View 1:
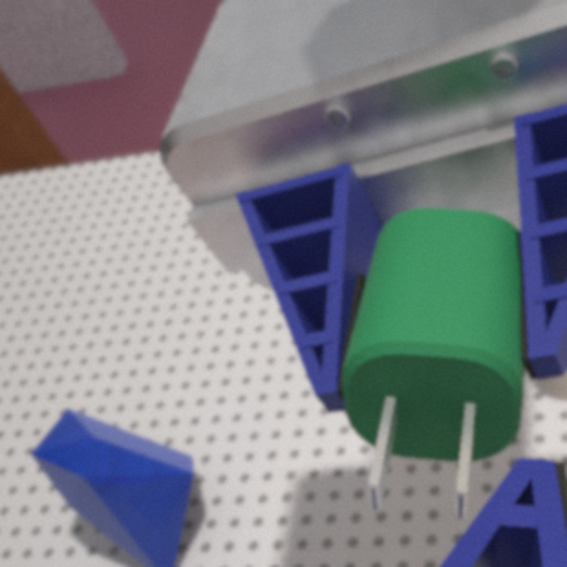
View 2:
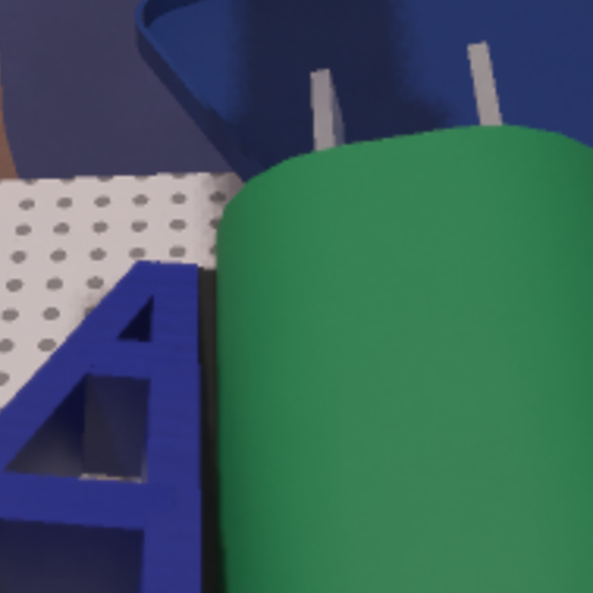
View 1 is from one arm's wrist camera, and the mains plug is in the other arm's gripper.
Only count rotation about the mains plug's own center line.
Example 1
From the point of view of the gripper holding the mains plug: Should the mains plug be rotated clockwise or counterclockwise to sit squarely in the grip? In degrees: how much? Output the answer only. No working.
19° clockwise
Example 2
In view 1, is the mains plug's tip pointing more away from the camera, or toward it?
toward
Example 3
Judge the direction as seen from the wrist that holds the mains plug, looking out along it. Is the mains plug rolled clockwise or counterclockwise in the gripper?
counterclockwise
